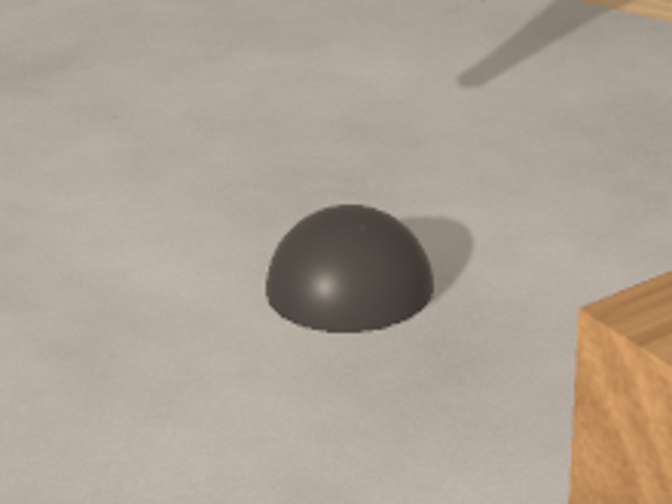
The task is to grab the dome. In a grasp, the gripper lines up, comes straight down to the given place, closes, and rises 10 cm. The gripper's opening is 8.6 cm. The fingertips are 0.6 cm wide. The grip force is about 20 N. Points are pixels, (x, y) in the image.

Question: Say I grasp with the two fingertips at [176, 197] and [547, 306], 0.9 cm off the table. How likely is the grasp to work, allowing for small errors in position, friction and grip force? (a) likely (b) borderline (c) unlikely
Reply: b
